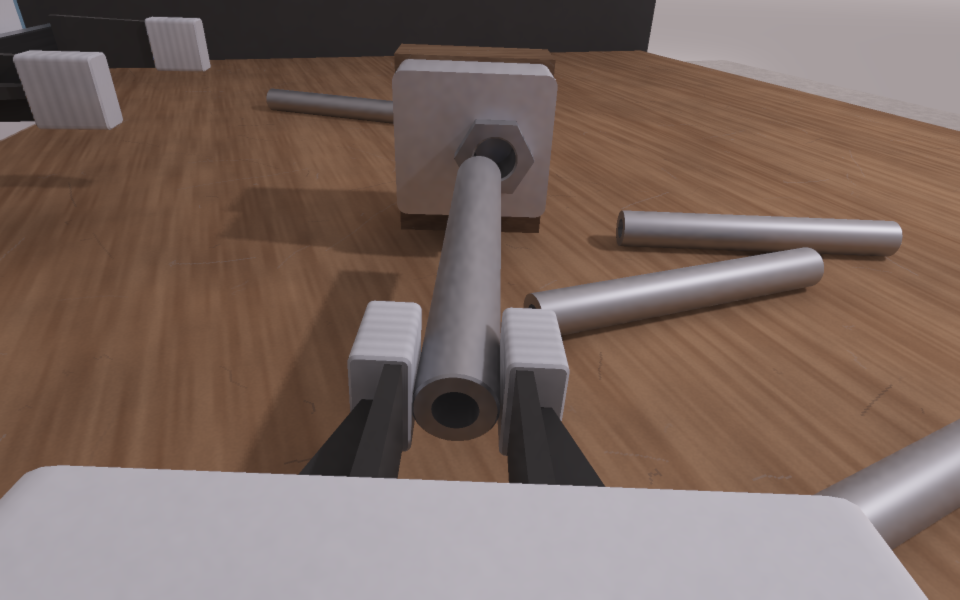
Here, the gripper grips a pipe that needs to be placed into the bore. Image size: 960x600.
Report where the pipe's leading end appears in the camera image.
[479, 177]

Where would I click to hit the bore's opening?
[494, 160]

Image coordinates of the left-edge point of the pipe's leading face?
[457, 179]

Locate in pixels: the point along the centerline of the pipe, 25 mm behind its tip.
[476, 205]

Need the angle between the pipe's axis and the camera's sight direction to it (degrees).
19°

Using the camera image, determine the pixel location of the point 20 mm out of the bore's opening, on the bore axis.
[496, 178]

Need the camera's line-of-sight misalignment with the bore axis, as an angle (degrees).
18°

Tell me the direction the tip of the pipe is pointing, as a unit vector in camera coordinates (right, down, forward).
[0.03, -0.52, 0.85]

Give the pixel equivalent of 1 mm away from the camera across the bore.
2.7

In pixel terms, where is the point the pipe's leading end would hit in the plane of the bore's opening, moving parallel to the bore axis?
[478, 164]

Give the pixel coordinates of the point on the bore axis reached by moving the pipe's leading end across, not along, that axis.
[496, 172]

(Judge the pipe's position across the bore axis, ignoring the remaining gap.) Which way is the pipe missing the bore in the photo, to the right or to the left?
It's missing it to the left.

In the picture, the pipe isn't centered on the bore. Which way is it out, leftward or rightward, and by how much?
Leftward, 5.9 mm

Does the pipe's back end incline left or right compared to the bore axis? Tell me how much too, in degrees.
Left, 3°

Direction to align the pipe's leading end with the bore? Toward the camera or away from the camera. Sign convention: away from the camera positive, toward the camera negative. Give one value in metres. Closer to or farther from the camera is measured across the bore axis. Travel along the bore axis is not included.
-0.0013

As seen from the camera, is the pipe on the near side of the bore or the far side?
far
